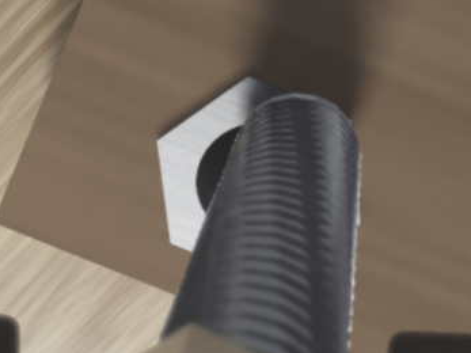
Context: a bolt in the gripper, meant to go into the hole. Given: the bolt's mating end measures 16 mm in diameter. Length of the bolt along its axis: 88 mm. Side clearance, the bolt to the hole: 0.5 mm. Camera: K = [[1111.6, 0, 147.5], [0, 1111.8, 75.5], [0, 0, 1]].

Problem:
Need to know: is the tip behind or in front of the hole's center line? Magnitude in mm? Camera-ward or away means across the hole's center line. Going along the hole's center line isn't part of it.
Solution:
5.1 mm in front
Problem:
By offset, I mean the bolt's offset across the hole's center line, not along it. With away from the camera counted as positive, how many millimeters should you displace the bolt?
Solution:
5.1 mm
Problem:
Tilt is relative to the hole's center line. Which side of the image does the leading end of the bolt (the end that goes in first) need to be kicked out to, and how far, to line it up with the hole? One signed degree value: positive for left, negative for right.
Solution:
9°
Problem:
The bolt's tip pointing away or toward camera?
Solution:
away
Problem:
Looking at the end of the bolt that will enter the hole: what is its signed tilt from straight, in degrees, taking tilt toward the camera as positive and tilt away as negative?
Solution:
-2°
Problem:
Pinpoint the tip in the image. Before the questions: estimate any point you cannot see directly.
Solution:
(298, 149)
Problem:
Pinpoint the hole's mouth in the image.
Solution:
(259, 182)
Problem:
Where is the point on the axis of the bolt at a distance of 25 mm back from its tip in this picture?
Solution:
(281, 227)
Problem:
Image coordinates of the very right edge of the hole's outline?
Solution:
(322, 170)
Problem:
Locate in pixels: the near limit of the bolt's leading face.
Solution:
(288, 95)
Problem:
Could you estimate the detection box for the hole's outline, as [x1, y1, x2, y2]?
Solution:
[195, 122, 323, 241]
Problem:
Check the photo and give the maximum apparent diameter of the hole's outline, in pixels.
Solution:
128
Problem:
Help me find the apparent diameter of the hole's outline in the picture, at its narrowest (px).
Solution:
118
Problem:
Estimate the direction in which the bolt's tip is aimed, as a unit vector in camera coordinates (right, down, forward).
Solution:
[0.20, -0.27, 0.94]
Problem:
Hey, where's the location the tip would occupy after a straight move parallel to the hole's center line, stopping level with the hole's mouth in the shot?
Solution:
(295, 139)
